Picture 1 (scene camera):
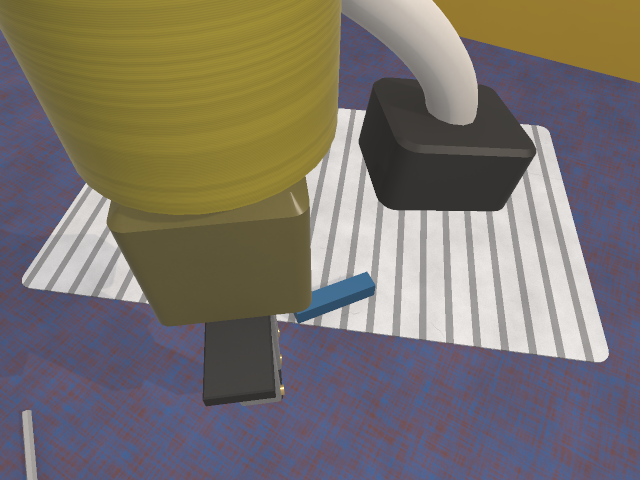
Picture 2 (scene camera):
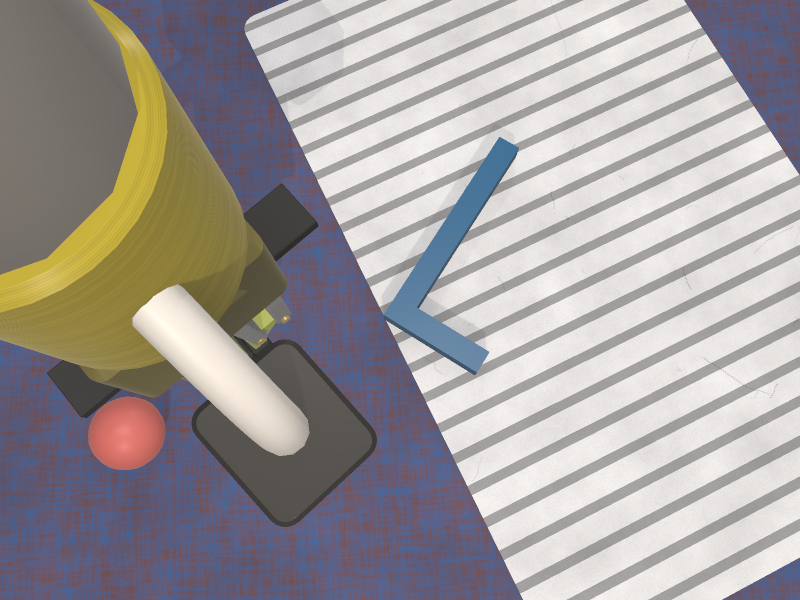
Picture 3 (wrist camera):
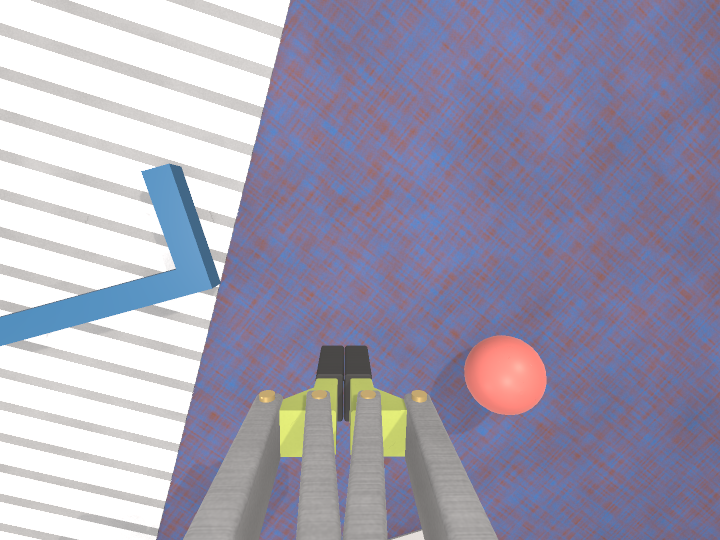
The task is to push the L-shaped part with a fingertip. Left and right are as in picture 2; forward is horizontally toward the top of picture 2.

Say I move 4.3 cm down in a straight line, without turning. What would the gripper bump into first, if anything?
Nothing
